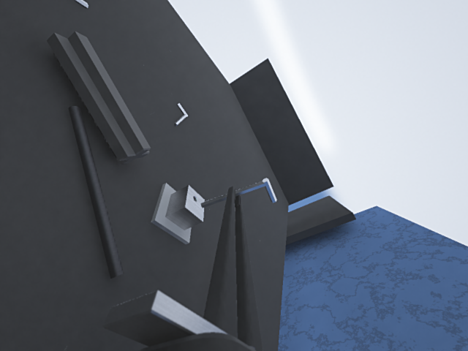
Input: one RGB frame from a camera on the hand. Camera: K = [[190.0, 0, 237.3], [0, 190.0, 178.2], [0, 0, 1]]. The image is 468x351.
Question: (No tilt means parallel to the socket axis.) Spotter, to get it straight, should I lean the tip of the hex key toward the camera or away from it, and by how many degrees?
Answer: Away from the camera, 4°

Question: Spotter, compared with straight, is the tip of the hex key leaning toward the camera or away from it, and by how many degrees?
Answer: Toward the camera, 4°

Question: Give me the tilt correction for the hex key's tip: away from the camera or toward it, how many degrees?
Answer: Away from the camera, 4°

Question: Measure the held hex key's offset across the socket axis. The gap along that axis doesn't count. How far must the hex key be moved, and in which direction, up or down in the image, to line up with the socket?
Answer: 9 mm up

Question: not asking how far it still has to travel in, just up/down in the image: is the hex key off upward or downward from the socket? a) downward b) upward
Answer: a

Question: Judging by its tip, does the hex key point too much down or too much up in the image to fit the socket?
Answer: up

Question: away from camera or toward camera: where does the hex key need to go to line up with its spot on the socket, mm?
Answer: away from camera, 12 mm

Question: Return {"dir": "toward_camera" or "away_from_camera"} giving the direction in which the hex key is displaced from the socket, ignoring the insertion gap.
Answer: {"dir": "toward_camera"}
